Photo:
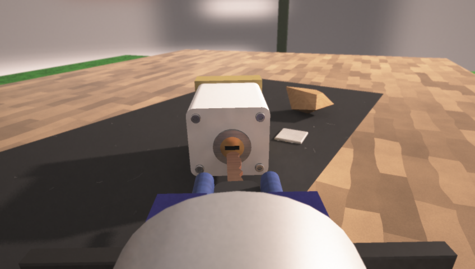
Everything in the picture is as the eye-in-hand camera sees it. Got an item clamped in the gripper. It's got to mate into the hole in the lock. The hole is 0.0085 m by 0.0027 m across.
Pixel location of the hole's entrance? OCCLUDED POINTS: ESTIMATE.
[232, 147]
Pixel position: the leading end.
[233, 153]
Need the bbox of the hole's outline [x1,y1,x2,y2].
[224, 145, 239, 150]
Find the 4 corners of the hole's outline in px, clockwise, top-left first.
[224, 146], [239, 145], [239, 149], [224, 150]
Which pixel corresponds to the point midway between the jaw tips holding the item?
[237, 189]
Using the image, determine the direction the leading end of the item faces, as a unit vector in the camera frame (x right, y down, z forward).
[-0.05, -0.39, 0.92]
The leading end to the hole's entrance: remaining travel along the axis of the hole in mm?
6.6 mm
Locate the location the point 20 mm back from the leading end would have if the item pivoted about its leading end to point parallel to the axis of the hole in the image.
[234, 171]
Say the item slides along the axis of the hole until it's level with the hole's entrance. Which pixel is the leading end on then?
[233, 147]
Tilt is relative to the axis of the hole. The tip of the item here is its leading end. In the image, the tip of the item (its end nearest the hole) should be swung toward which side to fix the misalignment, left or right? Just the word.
right
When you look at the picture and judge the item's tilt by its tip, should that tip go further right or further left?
The tip should go further right.
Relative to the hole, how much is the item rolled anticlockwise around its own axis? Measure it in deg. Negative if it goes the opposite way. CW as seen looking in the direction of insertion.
0
